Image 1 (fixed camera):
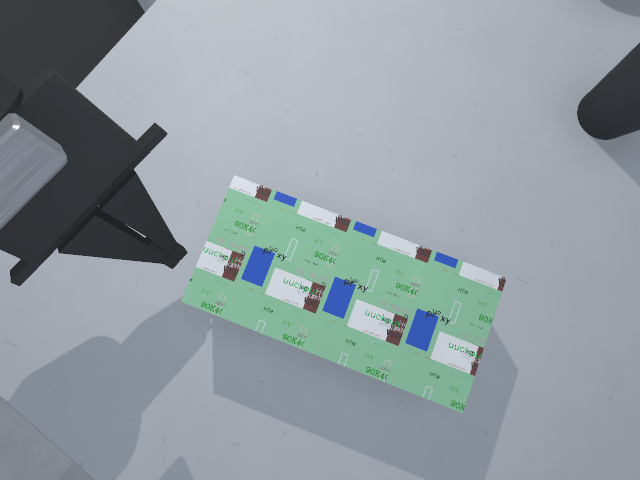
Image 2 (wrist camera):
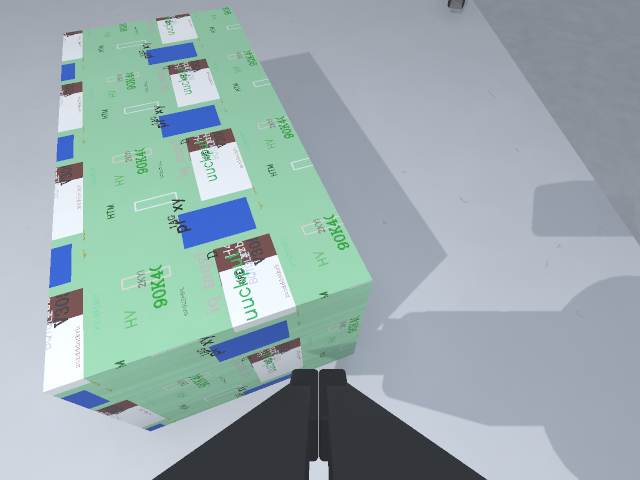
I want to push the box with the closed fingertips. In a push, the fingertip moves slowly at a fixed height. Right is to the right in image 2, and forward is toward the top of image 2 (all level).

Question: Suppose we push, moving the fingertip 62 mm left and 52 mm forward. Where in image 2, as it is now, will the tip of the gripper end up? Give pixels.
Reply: (168, 251)

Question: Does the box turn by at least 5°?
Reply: Yes
